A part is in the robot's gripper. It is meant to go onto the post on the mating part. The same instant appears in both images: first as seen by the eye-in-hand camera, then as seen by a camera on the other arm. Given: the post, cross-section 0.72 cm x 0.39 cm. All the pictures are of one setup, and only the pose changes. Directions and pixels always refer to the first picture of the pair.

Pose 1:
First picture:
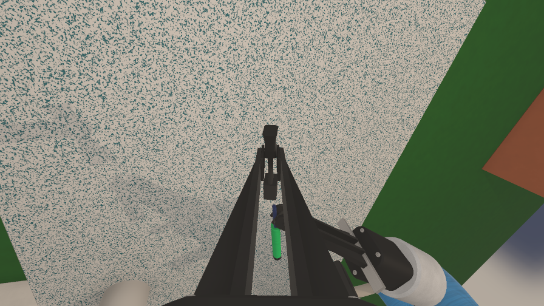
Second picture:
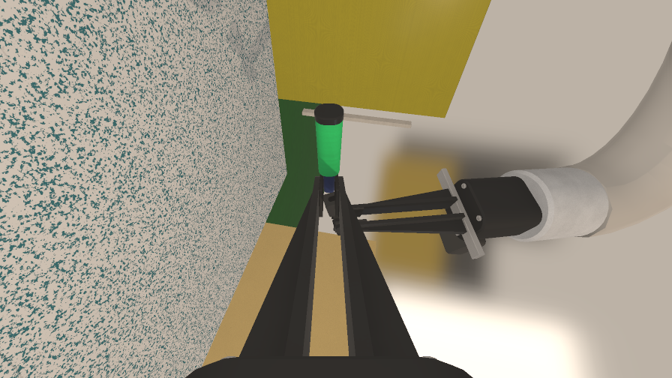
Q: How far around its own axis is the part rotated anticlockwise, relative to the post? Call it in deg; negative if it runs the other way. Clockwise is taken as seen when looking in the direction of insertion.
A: -15

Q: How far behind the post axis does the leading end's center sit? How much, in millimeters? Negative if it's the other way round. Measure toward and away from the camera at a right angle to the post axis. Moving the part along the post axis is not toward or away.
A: -3.2

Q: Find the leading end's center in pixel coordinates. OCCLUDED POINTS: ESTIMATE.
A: (270, 193)

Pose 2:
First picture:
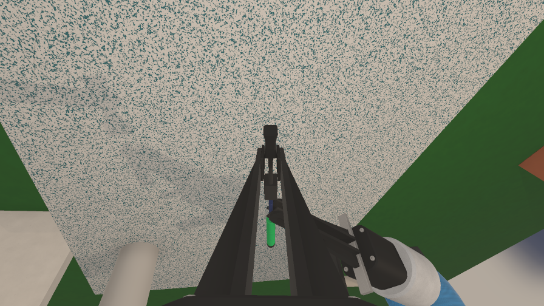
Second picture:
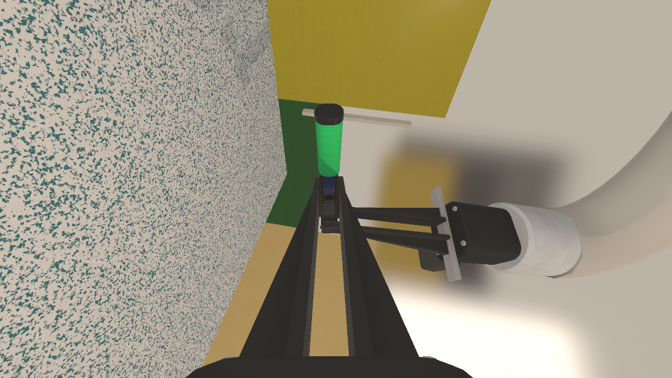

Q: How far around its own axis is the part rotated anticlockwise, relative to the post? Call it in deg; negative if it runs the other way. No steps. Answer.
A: 0

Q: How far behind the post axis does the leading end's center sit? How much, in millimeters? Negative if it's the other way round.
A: 0.0

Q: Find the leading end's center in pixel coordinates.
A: (270, 193)

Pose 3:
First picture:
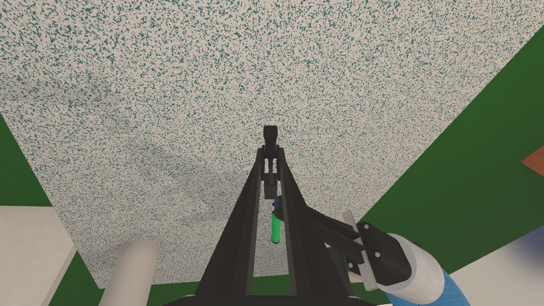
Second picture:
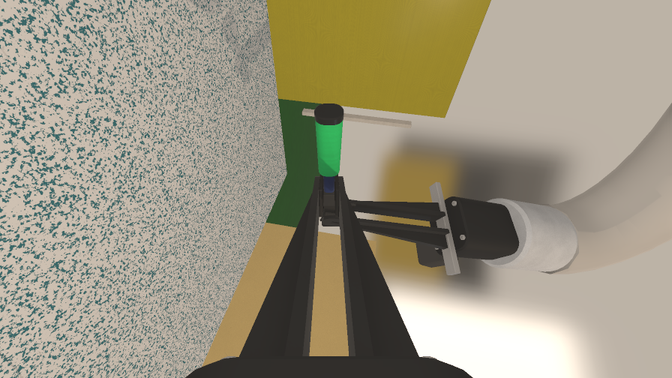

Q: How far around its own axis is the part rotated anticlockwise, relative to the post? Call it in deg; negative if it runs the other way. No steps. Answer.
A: 0

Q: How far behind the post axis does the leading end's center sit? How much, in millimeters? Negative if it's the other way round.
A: -0.4

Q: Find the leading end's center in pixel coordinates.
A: (270, 193)

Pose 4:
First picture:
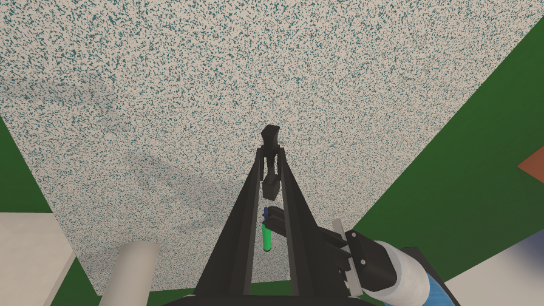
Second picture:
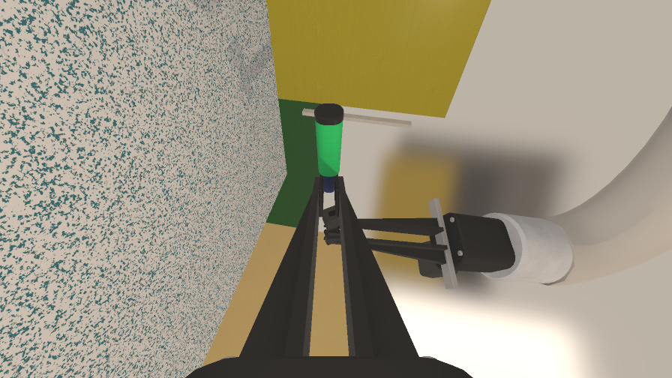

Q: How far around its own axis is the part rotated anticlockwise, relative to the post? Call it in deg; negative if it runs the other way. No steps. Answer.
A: -22

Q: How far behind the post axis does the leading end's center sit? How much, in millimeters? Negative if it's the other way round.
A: -3.2

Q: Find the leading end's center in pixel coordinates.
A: (271, 193)

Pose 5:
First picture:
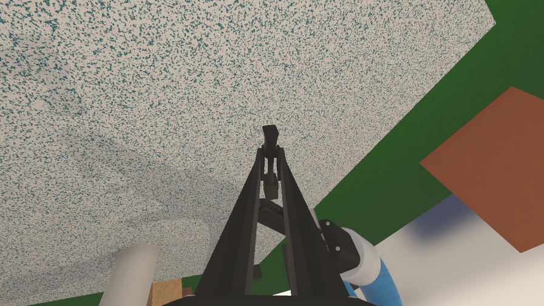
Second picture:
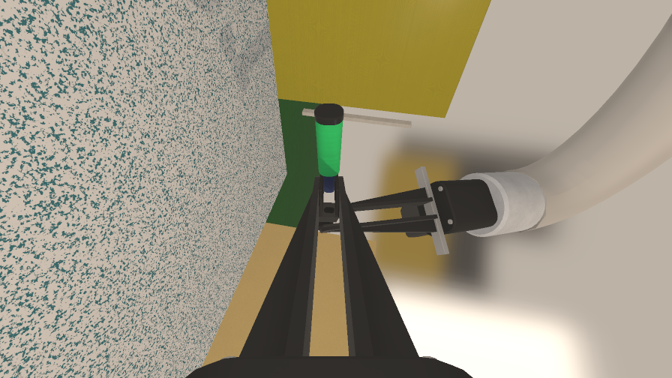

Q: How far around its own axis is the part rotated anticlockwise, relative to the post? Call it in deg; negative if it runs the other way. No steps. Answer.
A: 1

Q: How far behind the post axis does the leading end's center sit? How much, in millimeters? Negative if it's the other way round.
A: 3.4

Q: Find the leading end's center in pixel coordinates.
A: (270, 193)

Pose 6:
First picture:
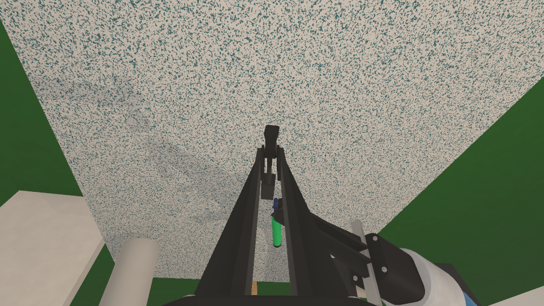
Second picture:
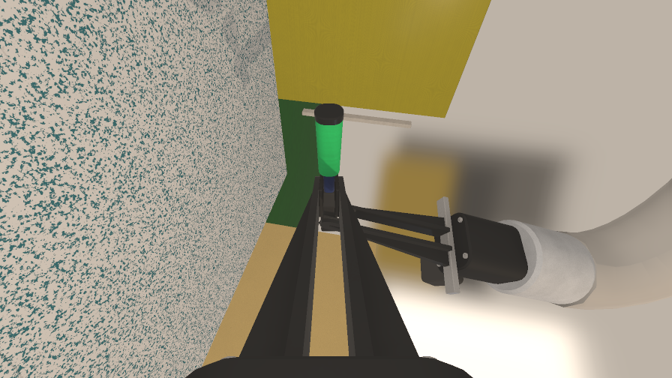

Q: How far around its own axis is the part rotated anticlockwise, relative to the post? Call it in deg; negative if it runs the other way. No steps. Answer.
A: 1

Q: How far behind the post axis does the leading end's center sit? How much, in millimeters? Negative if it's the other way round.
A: 1.3

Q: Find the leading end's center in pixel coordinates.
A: (267, 193)
